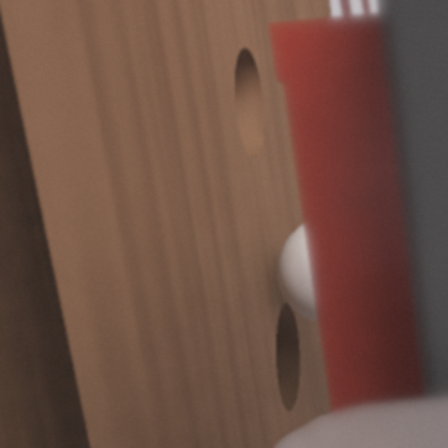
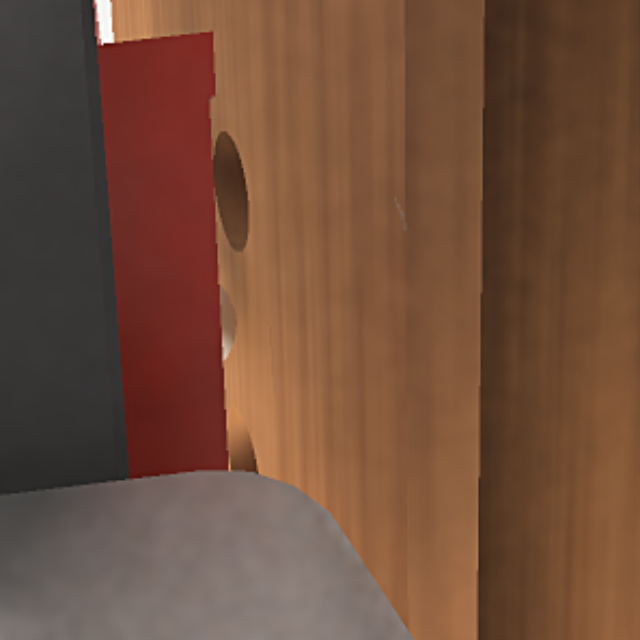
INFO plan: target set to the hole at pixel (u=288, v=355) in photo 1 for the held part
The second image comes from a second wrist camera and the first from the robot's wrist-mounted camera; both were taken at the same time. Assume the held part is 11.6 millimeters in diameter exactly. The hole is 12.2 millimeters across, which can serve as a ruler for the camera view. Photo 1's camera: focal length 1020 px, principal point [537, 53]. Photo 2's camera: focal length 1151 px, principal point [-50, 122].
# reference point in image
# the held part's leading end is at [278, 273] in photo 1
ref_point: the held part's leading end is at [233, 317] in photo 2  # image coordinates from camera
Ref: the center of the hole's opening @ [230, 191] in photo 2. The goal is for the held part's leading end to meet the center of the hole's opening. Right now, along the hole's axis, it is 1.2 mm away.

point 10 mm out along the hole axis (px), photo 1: [374, 347]
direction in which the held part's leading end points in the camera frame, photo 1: [-0.99, 0.08, -0.06]
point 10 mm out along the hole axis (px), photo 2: [131, 203]
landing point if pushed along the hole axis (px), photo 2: [245, 316]
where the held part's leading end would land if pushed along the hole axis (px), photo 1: [267, 274]

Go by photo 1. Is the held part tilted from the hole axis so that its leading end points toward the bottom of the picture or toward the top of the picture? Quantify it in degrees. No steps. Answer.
0 degrees

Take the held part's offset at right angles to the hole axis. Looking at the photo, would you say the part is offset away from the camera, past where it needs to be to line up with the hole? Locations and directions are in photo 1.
No

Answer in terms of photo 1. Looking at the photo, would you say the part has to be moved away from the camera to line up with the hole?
Yes

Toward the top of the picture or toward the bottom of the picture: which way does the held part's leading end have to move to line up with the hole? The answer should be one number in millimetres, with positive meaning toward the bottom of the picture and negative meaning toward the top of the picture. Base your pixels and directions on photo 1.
+9.1

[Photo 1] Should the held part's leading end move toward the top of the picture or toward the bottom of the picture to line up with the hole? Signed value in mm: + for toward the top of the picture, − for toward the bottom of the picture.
-9.1

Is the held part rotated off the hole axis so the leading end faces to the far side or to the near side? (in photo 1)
near side

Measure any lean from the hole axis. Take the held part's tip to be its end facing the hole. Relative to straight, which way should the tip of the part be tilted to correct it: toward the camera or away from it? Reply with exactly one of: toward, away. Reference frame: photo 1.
away
